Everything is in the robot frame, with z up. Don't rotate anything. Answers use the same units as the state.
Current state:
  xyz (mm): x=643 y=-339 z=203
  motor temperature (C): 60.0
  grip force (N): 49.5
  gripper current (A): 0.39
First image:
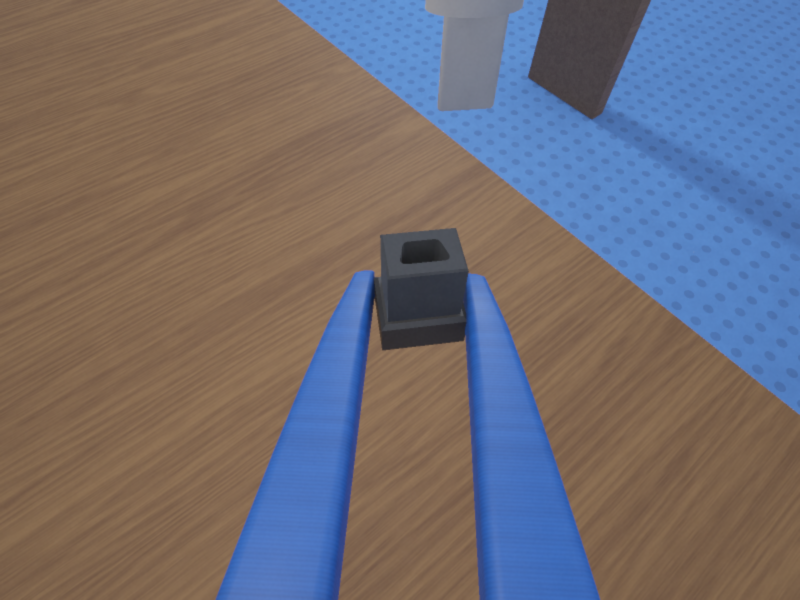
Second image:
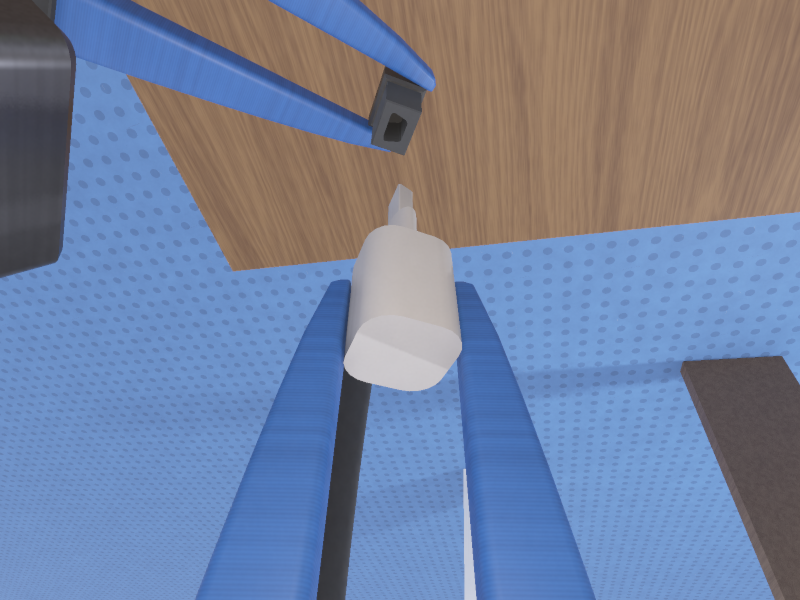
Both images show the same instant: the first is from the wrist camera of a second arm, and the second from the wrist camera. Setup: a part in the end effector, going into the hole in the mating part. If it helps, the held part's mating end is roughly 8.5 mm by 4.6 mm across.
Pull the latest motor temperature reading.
60.0 C
